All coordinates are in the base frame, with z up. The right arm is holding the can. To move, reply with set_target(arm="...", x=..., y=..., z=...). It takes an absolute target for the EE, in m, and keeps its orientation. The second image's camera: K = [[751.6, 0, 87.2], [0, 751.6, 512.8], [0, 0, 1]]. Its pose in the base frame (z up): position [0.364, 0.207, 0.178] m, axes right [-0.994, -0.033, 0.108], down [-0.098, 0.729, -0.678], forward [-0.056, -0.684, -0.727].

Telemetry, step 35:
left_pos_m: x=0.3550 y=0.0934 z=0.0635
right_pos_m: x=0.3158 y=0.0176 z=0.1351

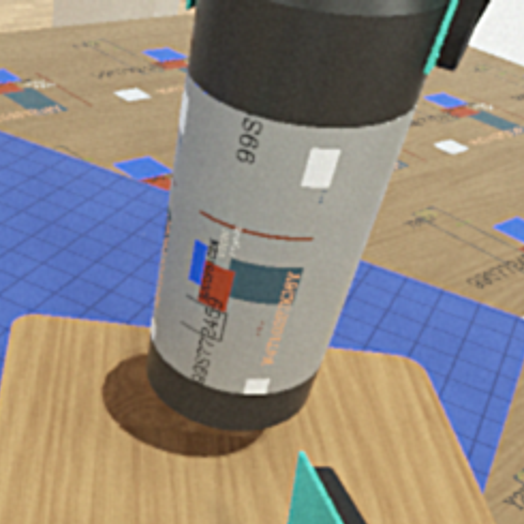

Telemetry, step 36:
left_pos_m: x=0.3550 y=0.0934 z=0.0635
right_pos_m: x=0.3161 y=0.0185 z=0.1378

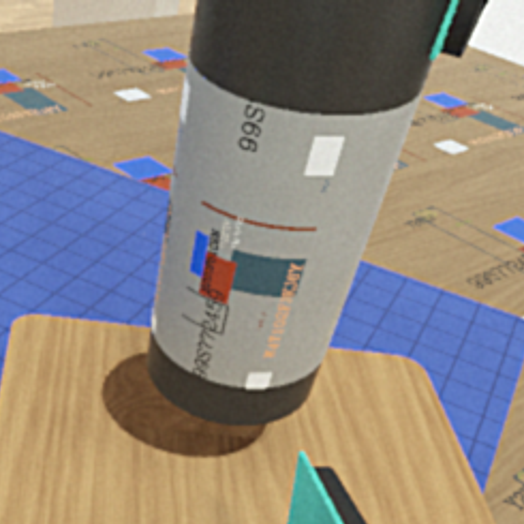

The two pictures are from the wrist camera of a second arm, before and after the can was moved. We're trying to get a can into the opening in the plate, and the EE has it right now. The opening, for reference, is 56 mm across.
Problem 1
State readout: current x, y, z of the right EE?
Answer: x=0.3161 y=0.0185 z=0.1378
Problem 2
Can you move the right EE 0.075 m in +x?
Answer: set_target(arm="right", x=0.3911, y=0.0185, z=0.1378)
